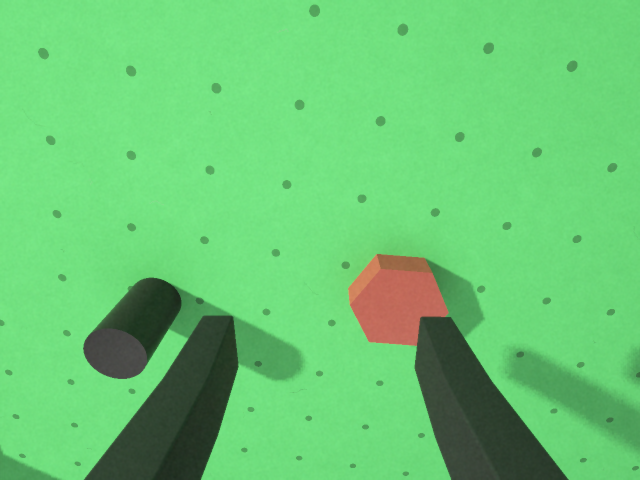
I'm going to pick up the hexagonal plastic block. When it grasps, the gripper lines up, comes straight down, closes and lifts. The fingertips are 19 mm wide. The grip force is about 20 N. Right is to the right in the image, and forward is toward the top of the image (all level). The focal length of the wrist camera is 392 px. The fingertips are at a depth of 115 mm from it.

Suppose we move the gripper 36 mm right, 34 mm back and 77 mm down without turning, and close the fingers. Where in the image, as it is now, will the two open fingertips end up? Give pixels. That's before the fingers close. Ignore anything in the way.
[344, 300] and [449, 301]

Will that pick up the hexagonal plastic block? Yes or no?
Yes

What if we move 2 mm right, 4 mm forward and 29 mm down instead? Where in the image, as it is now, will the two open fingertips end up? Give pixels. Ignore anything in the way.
[257, 280] and [405, 281]

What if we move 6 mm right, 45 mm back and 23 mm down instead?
[274, 398] and [409, 399]

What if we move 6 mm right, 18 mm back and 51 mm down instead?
[279, 301] and [402, 302]

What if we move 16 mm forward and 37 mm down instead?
[254, 240] and [399, 241]
